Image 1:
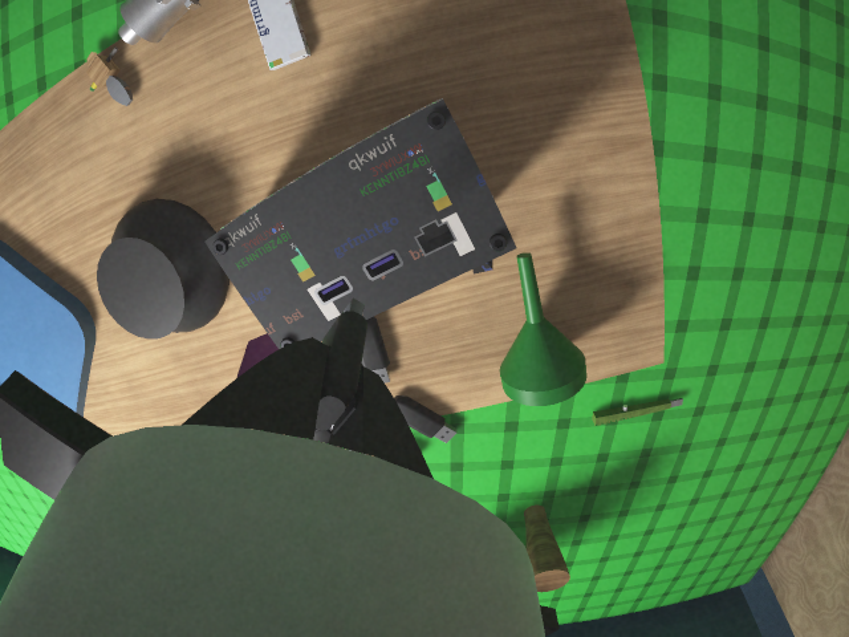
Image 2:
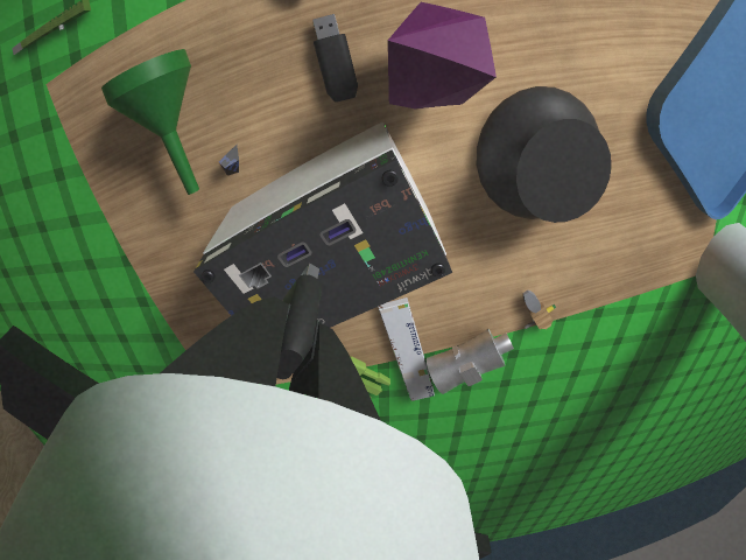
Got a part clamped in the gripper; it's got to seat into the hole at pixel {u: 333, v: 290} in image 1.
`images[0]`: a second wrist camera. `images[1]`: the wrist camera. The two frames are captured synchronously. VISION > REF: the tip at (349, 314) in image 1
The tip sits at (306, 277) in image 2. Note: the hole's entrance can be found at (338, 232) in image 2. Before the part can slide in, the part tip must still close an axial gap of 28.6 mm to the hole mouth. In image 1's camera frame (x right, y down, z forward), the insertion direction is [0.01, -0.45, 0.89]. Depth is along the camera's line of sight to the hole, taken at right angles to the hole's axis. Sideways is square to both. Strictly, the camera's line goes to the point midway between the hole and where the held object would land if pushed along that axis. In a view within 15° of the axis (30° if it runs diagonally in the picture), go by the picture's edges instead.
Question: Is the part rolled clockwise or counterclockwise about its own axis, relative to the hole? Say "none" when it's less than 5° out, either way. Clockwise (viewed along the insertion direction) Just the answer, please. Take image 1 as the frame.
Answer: Counterclockwise
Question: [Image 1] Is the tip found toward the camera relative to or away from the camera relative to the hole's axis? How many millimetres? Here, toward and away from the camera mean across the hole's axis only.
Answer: 8.4 mm toward
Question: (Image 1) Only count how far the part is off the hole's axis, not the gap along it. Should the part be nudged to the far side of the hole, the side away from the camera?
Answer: Yes
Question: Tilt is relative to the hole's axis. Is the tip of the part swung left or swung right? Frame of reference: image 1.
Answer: It's swung left.
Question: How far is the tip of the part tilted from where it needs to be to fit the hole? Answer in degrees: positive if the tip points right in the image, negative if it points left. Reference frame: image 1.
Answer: -3°
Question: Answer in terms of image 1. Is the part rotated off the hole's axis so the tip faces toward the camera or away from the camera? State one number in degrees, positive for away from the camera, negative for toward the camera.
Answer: -2
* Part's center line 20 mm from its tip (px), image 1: (341, 348)
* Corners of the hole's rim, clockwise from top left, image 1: (316, 292), (343, 278), (350, 289), (323, 302)
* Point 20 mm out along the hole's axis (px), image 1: (322, 313)
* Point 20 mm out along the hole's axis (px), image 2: (336, 255)
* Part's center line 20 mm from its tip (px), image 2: (298, 307)
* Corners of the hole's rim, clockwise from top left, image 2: (322, 234), (348, 221), (353, 230), (328, 243)
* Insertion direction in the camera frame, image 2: [-0.05, -0.55, 0.83]
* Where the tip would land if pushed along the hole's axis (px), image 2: (312, 241)
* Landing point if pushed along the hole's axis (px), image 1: (361, 281)
